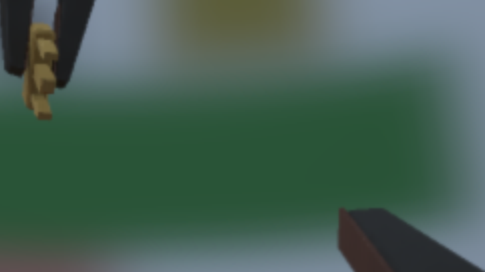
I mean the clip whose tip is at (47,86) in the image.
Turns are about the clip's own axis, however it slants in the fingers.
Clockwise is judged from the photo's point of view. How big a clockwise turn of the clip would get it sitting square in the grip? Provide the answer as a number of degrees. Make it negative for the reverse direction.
+12
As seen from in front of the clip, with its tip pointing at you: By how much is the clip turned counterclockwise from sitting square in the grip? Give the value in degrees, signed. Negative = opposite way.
+12
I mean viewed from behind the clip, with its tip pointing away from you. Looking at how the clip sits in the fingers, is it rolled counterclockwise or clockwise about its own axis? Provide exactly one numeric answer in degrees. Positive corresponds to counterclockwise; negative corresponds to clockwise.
-12
